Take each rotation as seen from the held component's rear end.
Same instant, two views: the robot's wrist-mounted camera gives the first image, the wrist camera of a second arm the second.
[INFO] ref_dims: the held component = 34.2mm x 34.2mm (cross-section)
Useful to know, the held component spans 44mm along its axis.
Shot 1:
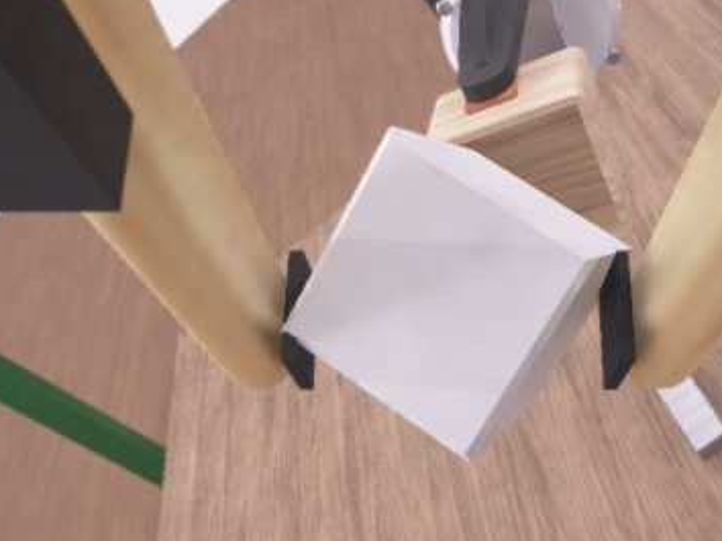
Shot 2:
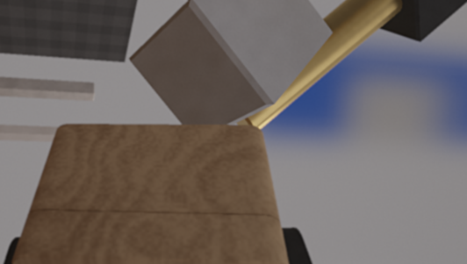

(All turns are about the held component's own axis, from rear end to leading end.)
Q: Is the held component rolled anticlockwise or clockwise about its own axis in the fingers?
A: Clockwise
